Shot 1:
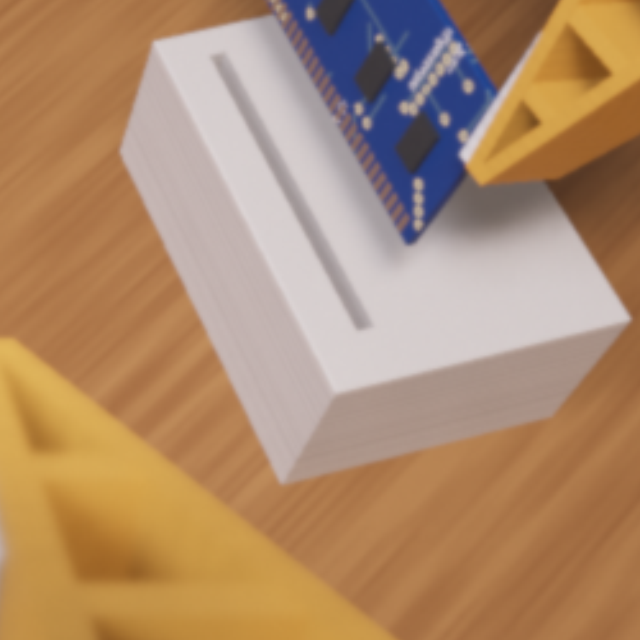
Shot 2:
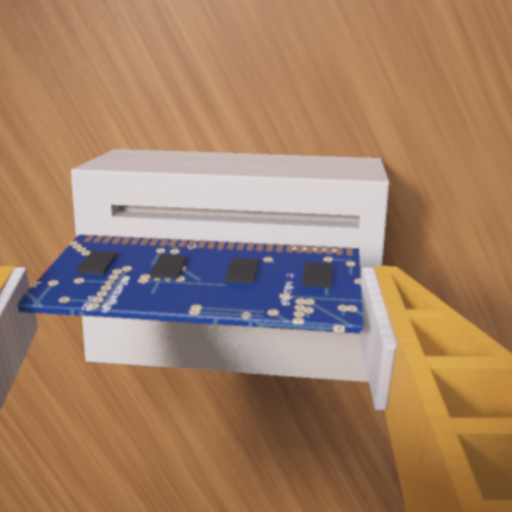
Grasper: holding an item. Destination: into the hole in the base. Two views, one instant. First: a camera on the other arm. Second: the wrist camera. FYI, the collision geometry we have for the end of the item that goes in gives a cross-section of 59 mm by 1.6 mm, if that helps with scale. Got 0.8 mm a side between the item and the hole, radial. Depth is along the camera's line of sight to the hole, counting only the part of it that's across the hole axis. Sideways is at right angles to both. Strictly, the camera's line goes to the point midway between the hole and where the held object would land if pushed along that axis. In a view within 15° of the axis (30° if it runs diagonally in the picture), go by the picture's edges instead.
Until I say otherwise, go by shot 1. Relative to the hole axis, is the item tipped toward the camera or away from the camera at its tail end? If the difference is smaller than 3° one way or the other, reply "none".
away

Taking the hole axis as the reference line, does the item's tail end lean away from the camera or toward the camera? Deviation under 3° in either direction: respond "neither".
away

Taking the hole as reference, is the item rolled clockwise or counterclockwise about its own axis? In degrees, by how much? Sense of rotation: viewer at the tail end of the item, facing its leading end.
0°

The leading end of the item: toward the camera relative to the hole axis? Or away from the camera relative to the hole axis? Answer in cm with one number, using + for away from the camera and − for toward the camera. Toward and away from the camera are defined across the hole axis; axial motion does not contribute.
0.00
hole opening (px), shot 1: [287, 184]
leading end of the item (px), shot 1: [326, 99]
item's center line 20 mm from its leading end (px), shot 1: [379, 13]
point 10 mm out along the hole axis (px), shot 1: [303, 149]
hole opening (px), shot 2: [232, 216]
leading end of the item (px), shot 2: [215, 243]
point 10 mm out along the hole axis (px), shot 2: [226, 227]
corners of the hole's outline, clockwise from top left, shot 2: [110, 204], [360, 215], [359, 228], [111, 216]
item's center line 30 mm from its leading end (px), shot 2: [185, 316]
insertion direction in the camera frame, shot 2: [0.13, -0.33, 0.94]
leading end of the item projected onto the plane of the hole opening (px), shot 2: [232, 216]
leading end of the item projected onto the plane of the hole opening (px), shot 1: [288, 184]

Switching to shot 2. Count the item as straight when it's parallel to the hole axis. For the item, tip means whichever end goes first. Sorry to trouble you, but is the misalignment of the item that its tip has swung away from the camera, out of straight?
No

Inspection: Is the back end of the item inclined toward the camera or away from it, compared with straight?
The back end is inclined 6° away from the camera.
